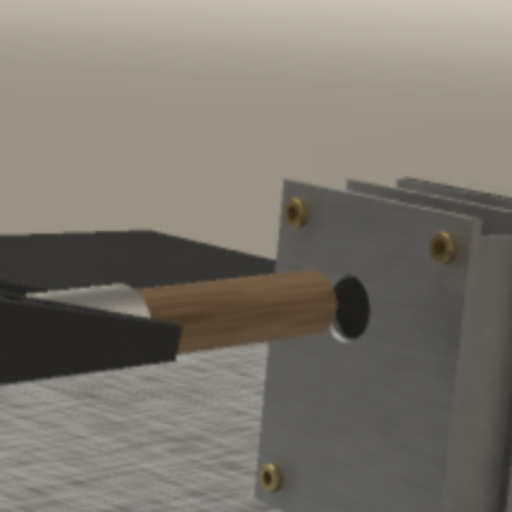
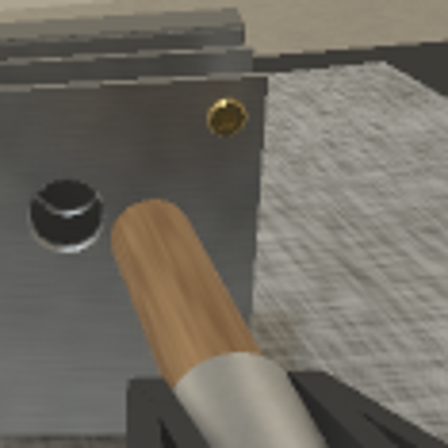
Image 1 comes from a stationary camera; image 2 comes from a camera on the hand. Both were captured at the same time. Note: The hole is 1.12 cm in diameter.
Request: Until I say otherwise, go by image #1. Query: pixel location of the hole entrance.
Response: (347,308)

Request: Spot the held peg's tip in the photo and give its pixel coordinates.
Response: (315,301)

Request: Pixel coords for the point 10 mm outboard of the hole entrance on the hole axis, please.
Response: (302,310)

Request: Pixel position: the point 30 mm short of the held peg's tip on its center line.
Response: (184,318)

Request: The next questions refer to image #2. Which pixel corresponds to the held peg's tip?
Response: (148,233)

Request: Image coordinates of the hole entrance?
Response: (66,216)

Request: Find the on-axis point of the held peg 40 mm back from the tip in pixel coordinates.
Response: (222,391)

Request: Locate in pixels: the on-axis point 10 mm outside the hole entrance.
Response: (65,242)

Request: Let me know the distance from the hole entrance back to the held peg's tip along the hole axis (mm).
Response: 16.7 mm

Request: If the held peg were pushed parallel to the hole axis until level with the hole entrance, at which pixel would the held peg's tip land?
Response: (142,189)

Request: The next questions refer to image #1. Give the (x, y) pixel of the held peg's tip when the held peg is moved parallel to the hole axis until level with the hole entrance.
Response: (392,298)

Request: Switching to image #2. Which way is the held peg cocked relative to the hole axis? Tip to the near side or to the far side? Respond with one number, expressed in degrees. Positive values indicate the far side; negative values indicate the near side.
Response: -2

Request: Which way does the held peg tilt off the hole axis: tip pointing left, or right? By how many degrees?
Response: left, 8 deg

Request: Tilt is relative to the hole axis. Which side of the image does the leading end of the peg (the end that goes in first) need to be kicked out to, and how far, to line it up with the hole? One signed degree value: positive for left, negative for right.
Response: -8°

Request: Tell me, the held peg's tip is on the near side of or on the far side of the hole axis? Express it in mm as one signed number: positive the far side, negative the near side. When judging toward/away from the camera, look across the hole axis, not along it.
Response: -3.5

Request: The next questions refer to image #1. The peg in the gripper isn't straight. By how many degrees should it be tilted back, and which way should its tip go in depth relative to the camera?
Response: 8°, tip toward the camera

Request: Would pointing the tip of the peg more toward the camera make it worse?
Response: No
